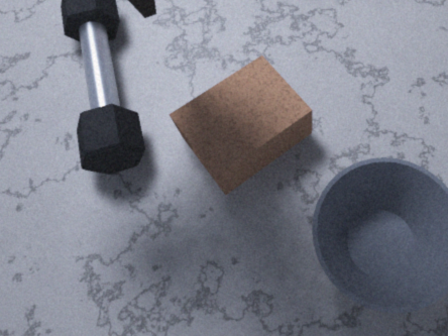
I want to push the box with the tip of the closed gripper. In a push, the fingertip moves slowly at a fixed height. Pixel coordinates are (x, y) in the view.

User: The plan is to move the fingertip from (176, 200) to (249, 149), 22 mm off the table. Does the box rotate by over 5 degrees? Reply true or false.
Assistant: true
